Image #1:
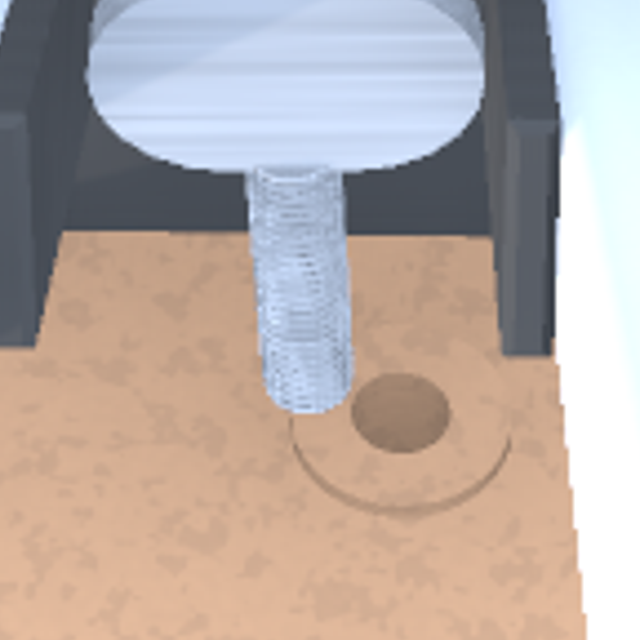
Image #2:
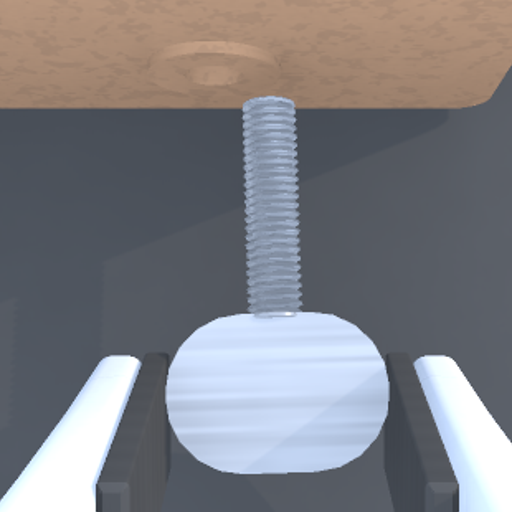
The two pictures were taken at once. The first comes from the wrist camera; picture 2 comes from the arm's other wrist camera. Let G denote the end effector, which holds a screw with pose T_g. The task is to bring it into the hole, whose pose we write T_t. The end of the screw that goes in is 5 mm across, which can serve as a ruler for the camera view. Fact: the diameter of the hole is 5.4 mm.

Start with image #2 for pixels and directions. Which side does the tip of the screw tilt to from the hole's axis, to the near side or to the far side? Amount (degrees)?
Far side, 1°

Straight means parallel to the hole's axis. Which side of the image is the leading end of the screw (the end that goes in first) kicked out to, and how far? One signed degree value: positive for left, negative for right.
2°

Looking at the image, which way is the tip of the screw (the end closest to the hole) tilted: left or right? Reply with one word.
left
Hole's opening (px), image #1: (400, 412)
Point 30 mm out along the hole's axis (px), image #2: (209, 408)
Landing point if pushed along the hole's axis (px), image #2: (268, 76)
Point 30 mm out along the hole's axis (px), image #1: (408, 37)
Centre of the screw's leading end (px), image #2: (268, 104)
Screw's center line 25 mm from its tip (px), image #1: (286, 71)
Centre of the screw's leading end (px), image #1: (308, 379)
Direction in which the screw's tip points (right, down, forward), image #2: [-0.03, -0.97, 0.24]
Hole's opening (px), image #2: (214, 75)
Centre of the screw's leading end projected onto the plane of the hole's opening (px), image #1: (309, 408)
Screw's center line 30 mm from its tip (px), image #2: (278, 440)
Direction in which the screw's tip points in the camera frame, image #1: [0.07, 0.70, 0.72]

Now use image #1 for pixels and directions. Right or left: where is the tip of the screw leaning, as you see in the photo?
right

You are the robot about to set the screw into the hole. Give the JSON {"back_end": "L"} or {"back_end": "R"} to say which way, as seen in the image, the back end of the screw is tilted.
{"back_end": "L"}
